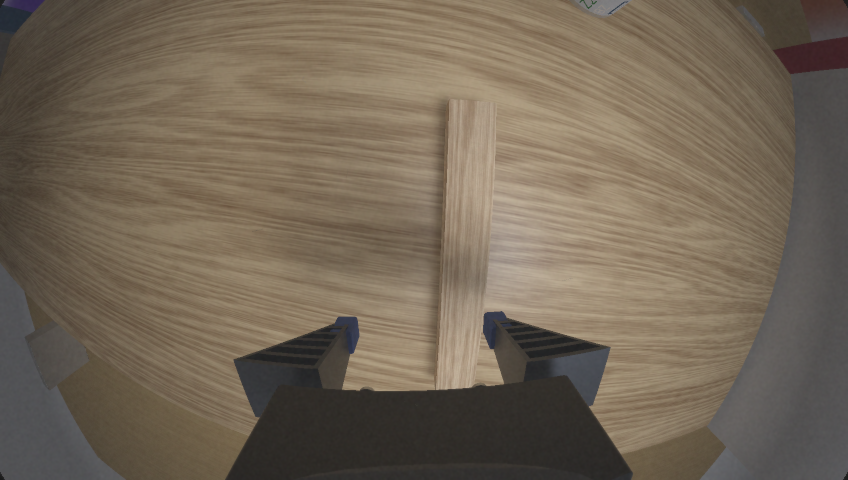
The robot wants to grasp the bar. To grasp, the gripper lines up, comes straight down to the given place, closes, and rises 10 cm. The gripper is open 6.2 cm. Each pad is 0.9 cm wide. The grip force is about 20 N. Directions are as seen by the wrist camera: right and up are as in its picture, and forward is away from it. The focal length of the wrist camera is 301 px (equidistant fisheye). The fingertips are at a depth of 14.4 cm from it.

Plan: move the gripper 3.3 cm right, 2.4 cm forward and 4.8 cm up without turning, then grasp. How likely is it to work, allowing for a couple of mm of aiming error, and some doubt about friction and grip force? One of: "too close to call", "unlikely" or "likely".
too close to call

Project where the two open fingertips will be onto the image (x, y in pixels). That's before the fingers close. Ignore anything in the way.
[424, 231] and [530, 228]

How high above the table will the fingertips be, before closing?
2.1 cm
